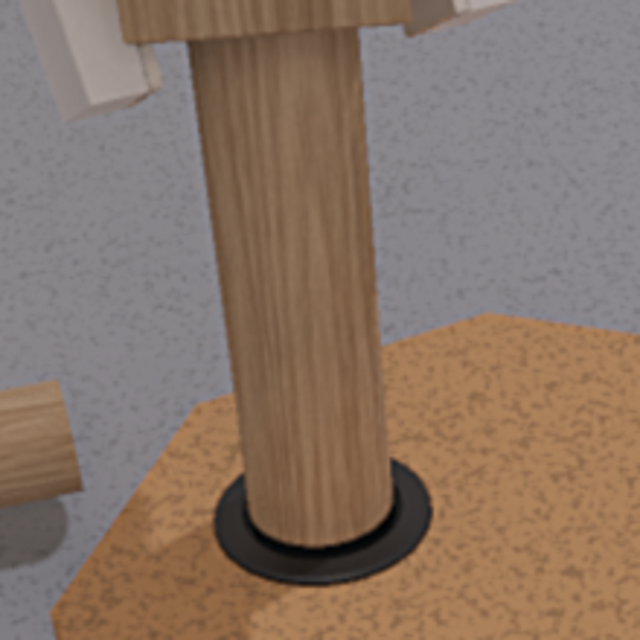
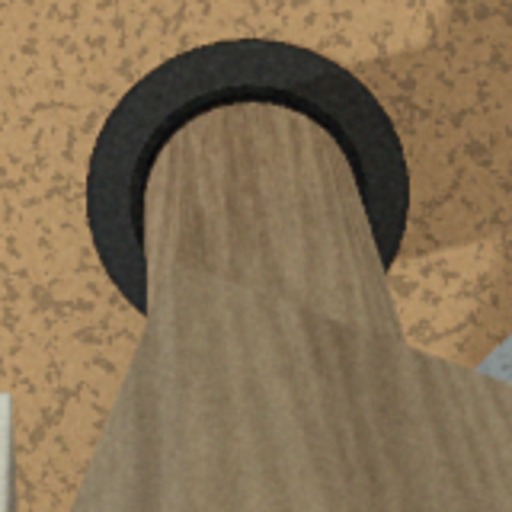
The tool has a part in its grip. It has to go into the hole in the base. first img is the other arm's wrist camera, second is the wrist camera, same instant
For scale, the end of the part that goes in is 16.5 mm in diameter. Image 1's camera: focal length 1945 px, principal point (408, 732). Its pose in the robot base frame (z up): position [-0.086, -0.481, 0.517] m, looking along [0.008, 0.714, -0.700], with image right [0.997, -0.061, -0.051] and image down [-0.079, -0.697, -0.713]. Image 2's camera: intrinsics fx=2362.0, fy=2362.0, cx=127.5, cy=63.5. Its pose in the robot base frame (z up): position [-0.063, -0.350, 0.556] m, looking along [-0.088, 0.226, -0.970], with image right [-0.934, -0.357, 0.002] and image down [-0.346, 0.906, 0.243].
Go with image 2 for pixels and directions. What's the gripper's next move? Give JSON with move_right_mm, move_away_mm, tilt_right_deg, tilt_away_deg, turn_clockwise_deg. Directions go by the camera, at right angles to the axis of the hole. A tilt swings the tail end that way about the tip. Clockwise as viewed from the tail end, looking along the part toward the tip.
{"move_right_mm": -0.1, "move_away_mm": 0.0, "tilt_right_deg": 0, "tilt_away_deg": 0, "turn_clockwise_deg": 0}

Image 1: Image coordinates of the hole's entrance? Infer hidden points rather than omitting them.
(322, 508)

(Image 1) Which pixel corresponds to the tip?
(320, 499)

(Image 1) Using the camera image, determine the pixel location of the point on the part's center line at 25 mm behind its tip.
(301, 312)

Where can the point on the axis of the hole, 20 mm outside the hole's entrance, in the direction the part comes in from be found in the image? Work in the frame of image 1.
(307, 362)

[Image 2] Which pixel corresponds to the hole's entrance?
(248, 200)

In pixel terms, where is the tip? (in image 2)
(250, 205)

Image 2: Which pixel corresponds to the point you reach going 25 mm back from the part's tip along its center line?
(269, 316)

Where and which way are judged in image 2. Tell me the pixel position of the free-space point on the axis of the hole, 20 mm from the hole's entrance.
(262, 285)

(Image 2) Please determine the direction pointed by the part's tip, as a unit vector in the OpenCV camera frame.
[0.00, -0.24, 0.97]

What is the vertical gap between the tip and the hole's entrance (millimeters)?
1 mm

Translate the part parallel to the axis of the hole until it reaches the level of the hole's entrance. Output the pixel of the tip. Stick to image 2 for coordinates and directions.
(250, 200)

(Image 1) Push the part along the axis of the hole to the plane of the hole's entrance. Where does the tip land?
(321, 508)

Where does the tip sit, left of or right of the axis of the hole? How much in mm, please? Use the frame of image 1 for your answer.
0 mm
